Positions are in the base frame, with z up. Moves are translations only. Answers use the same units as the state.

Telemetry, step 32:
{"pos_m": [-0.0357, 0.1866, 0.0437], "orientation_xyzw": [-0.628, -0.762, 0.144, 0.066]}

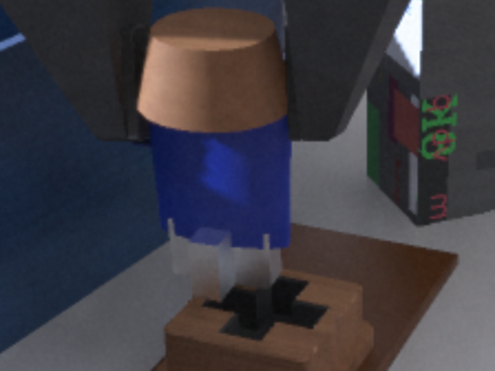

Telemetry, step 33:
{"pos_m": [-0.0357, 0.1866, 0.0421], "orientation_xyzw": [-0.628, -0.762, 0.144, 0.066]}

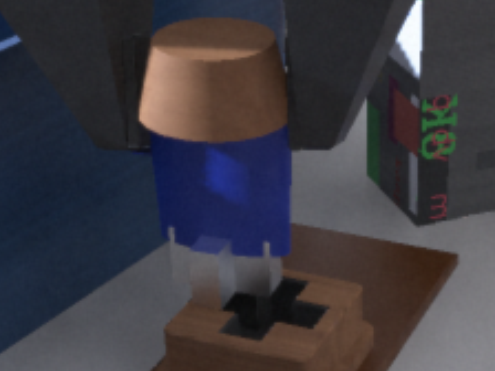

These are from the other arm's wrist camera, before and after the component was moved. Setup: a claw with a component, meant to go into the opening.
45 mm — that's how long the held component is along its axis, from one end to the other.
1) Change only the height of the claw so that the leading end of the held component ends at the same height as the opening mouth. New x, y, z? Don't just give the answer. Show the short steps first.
Now at [-0.0357, 0.1866, 0.0421]
Move by [0.0000, 0.0000, -0.0010]
x: -0.0357 + 0.0000 = -0.0357
y: 0.1866 + 0.0000 = 0.1866
z: 0.0421 - 0.0010 = 0.0411
So: [-0.0357, 0.1866, 0.0411]
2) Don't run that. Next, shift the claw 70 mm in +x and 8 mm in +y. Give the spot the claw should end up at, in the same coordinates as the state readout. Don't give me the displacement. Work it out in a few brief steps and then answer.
Now at [-0.0357, 0.1866, 0.0421]
Move by [0.0700, 0.0080, 0.0000]
x: -0.0357 + 0.0700 = 0.0343
y: 0.1866 + 0.0080 = 0.1946
z: 0.0421 + 0.0000 = 0.0421
So: [0.0343, 0.1946, 0.0421]
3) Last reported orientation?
[-0.628, -0.762, 0.144, 0.066]
